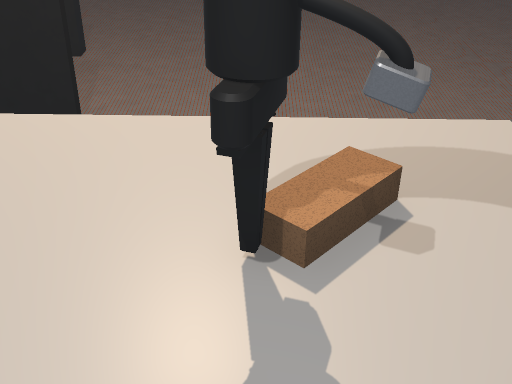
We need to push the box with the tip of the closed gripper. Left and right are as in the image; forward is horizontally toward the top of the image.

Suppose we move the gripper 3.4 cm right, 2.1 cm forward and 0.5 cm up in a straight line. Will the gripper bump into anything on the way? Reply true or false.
true
